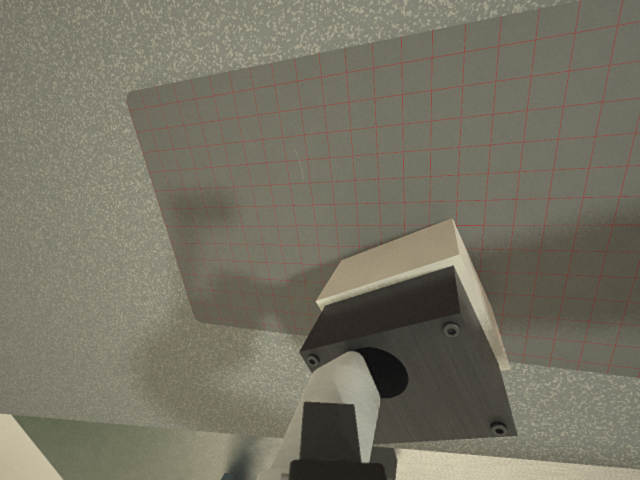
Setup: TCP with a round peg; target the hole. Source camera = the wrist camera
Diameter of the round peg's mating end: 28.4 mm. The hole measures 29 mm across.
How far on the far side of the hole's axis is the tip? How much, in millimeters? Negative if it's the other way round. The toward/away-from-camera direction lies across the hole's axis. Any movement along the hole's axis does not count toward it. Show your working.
Tip at (354, 358), hole at (374, 373)
Gap along the axis ≈ 1.6 mm
Pushed straight in, it lands at (355, 356)
Its miss has a component of 9.7 px towards the camera
Scale that way ≈ 1.68 px/mm
Offset = 9.7 / 1.68 = 5.8 mm
Answer: -5.8

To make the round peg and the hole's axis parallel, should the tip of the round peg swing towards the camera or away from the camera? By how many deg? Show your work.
If it were straight, the round peg would be seen about 45° from end-on
It's seen about 49° from end-on
Its tail end leans 49 - 45 = 4° away from the camera, so its tip points towards the camera
Answer: away, 4 degrees

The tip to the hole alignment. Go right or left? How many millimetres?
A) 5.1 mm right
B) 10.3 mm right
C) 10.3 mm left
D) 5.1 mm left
B
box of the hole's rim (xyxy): [343, 347, 408, 398]
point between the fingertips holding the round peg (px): (322, 452)
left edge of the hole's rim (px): (343, 362)
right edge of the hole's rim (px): (407, 385)
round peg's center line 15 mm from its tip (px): (345, 387)
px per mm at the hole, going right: 2.3
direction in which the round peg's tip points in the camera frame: [0.31, -0.43, 0.84]
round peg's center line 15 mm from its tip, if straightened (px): (345, 385)
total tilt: 4 degrees
